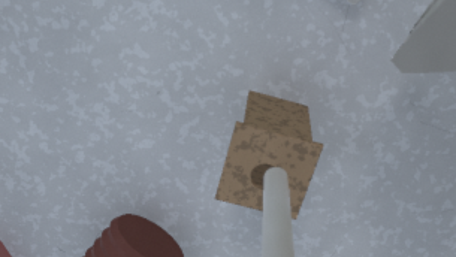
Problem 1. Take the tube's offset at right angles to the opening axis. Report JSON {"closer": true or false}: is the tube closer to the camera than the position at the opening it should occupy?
{"closer": true}
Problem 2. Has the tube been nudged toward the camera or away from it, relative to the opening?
Toward it
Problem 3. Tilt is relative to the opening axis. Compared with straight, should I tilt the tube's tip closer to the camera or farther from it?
Closer to the camera.
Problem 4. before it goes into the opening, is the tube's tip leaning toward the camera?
no
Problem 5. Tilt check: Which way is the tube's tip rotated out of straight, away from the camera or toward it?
The tip is rotated 7° away from the camera.
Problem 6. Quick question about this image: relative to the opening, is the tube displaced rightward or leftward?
It's displaced rightward.
